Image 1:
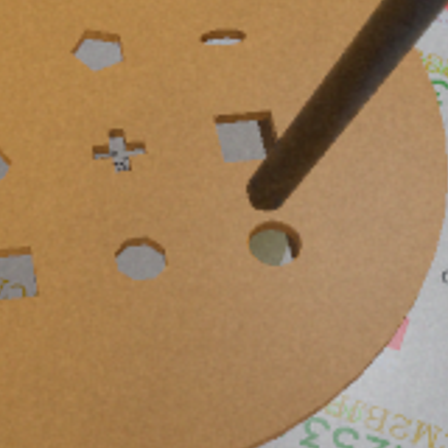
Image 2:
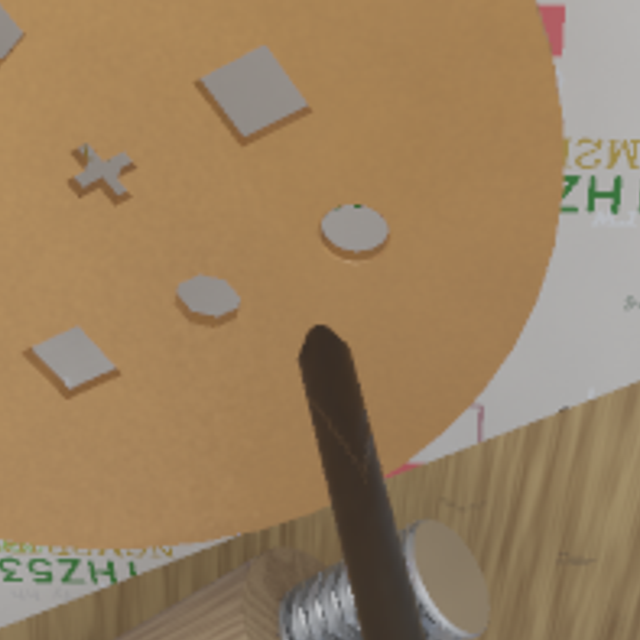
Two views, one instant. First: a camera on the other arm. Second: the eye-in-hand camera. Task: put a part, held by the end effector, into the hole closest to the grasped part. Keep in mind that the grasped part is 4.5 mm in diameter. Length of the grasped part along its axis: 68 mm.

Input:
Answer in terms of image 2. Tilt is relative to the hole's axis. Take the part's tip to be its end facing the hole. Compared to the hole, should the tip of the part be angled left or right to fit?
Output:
Right.
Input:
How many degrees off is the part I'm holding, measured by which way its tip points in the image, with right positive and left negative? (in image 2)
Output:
-15.7°
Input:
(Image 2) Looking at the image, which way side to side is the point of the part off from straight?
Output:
Left
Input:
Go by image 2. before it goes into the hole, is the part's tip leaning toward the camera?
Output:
yes
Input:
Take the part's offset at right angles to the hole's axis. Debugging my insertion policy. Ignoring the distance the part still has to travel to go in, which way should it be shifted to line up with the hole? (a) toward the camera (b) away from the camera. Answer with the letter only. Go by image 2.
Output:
a
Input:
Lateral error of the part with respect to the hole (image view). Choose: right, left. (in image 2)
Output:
Left
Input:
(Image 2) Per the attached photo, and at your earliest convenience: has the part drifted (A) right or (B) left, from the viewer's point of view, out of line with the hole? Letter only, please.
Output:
B
